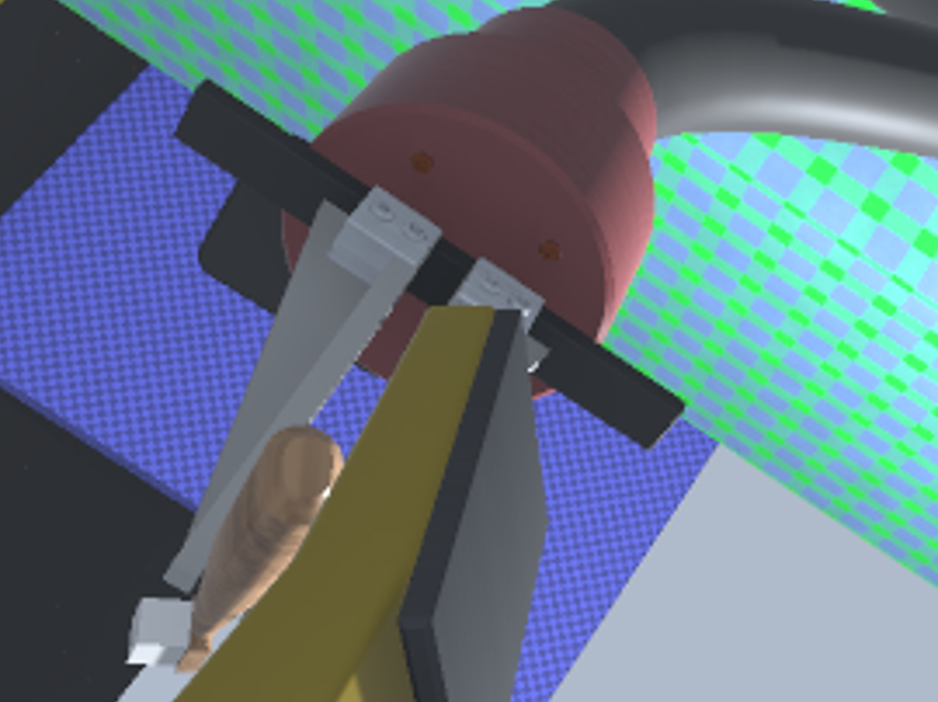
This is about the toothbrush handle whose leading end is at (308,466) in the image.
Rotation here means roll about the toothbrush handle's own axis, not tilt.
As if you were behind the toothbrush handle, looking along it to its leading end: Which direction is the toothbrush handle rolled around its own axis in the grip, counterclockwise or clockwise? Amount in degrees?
clockwise, 27 degrees
